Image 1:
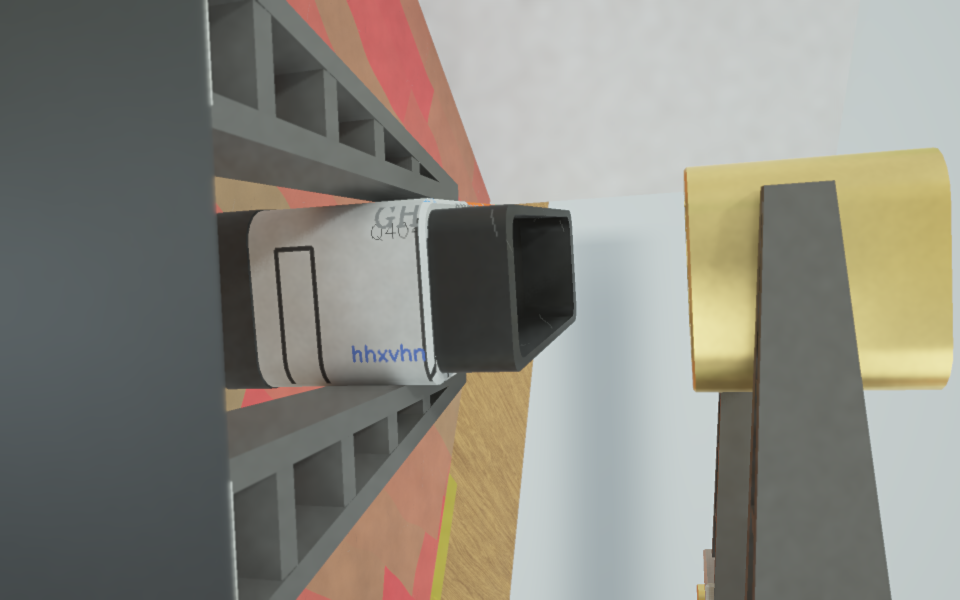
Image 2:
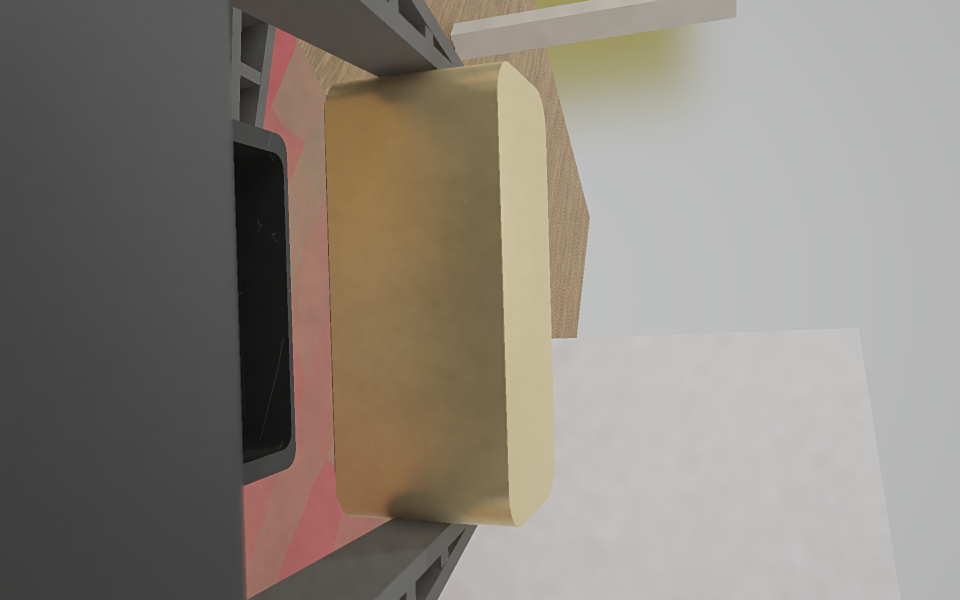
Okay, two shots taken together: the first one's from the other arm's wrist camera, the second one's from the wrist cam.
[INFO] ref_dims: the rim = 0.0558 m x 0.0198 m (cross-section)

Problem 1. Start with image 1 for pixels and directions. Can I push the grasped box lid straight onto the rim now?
Yes. It's lined up and straight, so push it straight on.
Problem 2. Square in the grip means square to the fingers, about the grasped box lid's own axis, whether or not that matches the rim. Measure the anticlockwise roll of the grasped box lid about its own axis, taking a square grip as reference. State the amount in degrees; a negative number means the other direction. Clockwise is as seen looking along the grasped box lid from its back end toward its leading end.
0
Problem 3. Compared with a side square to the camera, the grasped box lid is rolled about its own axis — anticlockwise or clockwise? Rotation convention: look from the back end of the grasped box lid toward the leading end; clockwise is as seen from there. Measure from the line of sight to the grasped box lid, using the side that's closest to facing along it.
anticlockwise
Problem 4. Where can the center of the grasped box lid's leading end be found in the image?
(687, 268)
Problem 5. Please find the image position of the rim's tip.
(549, 274)
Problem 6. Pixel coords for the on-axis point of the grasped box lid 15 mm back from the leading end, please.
(800, 262)
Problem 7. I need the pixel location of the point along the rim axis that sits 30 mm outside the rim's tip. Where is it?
(764, 264)
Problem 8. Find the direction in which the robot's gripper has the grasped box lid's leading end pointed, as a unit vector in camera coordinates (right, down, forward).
[-0.97, 0.04, 0.25]
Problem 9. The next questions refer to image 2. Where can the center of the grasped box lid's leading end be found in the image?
(370, 298)
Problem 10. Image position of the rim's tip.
(257, 302)
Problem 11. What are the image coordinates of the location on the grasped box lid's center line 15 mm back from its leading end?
(464, 296)
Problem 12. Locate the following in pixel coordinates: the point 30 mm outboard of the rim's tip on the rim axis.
(434, 296)
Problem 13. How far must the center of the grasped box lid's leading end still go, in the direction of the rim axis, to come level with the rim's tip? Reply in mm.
19.7 mm
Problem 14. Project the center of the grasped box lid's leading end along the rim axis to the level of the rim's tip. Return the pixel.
(257, 302)
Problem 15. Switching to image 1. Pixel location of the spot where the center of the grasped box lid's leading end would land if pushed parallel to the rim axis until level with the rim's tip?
(549, 274)
